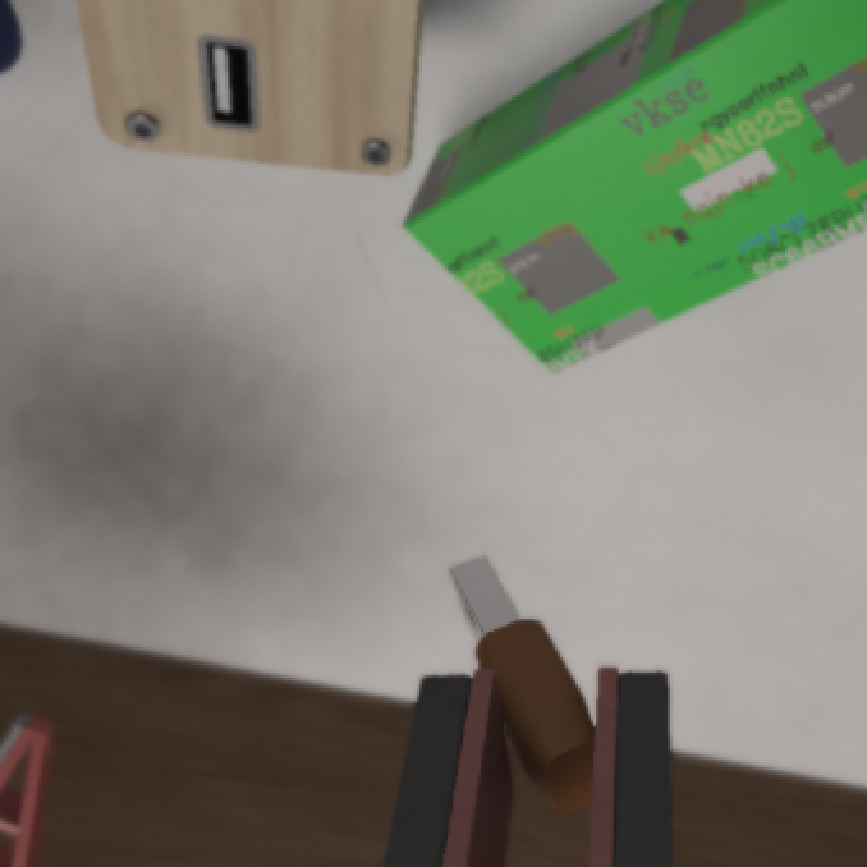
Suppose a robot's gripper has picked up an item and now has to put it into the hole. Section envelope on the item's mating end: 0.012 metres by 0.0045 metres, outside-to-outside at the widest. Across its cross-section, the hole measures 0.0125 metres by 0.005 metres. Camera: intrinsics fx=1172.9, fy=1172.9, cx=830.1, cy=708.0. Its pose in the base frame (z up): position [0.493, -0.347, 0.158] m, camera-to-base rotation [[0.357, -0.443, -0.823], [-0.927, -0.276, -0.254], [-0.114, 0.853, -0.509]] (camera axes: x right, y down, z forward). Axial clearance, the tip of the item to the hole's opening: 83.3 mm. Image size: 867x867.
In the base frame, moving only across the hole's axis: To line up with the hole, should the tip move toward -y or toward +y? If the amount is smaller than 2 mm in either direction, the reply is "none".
+y
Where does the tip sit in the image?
[476, 592]
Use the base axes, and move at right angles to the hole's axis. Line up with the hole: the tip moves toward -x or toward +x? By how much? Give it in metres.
0.001 m -x
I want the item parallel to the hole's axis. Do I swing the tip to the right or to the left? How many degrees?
13° right
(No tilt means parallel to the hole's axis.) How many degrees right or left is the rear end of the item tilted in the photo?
13° right.
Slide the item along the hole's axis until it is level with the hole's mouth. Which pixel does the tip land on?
[388, 97]
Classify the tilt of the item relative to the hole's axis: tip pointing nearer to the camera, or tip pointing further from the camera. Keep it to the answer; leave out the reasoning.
further
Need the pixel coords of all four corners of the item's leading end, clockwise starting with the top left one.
[447, 566], [484, 552], [503, 615], [468, 629]
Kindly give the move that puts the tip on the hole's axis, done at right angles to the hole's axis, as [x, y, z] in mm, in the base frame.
[-1.3, 18.8, 8.1]
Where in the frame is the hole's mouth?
[229, 85]
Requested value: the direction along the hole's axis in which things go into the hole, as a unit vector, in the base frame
[0.00, 0.40, -0.92]
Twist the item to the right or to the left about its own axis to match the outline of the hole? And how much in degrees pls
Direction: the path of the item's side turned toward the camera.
14° right
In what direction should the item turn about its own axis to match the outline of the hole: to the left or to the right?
right
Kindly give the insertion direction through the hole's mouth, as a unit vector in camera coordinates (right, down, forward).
[-0.26, -0.89, 0.37]
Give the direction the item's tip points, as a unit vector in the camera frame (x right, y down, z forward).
[-0.51, -0.74, 0.44]
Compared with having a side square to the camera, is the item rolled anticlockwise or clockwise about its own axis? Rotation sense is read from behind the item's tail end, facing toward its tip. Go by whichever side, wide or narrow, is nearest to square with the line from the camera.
clockwise
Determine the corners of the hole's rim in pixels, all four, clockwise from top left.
[205, 41], [247, 47], [252, 126], [213, 121]
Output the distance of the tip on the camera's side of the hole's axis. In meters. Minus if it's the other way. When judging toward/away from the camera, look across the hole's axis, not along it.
-0.001
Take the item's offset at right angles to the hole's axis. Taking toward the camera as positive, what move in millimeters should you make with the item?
1 mm
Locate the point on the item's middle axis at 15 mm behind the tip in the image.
[526, 684]
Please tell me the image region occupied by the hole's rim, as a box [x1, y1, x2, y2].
[205, 41, 252, 126]
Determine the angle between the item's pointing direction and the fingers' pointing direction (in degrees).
28
